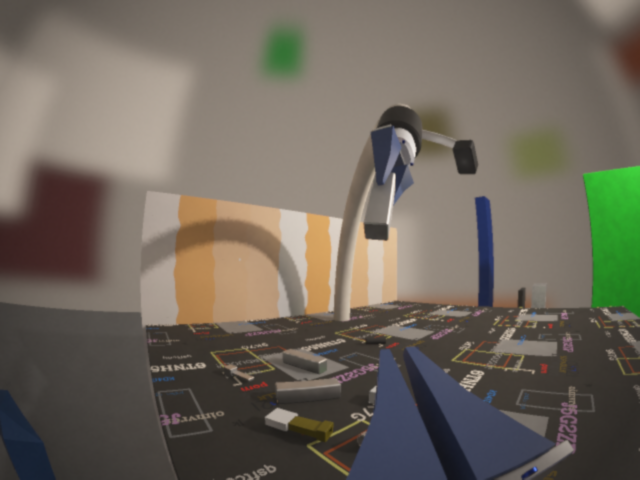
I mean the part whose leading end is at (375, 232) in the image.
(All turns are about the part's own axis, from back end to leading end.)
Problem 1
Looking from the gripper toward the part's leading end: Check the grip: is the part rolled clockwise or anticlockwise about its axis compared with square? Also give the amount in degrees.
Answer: anticlockwise, 17°

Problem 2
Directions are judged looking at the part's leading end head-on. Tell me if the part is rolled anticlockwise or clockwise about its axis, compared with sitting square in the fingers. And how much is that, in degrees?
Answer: clockwise, 17°

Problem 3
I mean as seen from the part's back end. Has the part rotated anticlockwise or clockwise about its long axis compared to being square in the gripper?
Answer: anticlockwise
